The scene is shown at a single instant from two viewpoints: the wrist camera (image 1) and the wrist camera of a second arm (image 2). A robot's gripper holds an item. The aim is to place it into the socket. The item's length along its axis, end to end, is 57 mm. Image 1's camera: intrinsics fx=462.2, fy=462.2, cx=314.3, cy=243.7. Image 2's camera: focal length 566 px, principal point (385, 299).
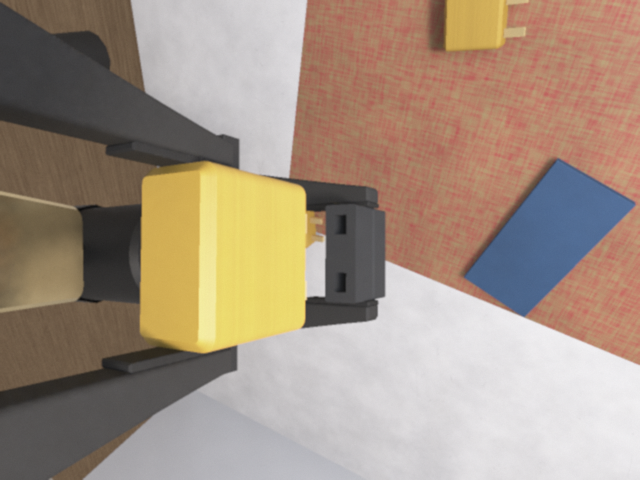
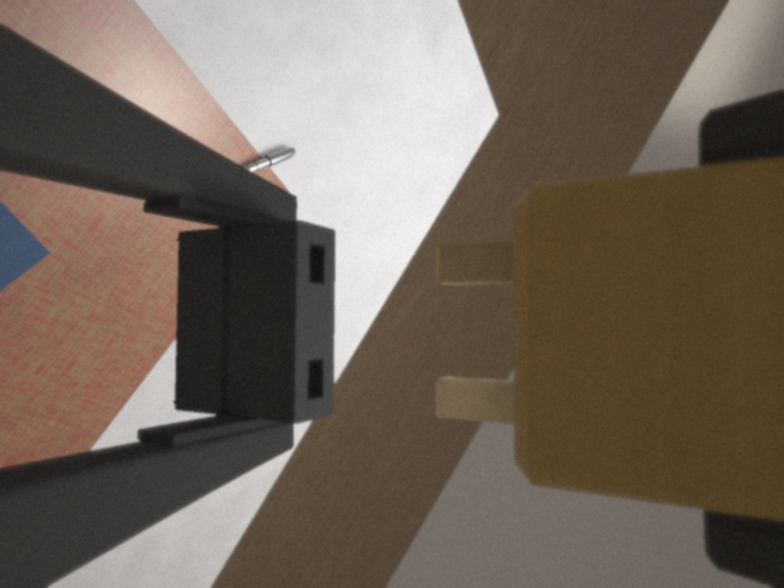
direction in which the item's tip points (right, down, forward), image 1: [0.50, 0.03, 0.87]
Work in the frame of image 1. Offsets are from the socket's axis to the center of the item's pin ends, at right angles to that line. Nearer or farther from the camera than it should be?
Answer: farther
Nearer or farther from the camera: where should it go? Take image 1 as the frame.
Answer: nearer
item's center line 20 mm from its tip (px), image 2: (562, 332)
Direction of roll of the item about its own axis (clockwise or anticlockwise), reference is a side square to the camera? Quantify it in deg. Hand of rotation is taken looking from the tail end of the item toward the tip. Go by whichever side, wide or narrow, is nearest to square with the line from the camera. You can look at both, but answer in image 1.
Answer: 0.0°
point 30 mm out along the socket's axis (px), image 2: (465, 322)
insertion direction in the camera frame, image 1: [0.50, 0.03, 0.87]
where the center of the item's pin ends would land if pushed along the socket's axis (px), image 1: (337, 257)
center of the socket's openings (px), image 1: (340, 253)
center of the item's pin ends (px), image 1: (302, 257)
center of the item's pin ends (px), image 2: (439, 330)
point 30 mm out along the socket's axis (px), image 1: (298, 252)
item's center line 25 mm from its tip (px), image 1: (256, 256)
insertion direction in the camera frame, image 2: [-0.89, 0.01, 0.46]
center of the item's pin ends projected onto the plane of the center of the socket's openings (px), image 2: (313, 328)
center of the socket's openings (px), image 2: (316, 321)
